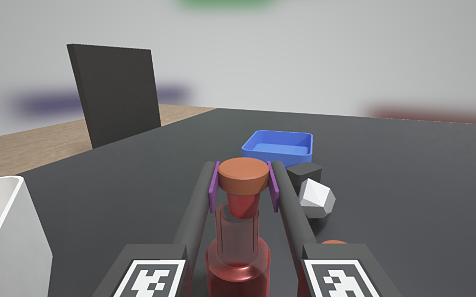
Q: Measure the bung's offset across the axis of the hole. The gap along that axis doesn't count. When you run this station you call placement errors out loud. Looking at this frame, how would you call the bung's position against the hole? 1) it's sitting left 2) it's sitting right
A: 2
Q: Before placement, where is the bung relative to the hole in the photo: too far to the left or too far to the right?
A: It's too far to the right.
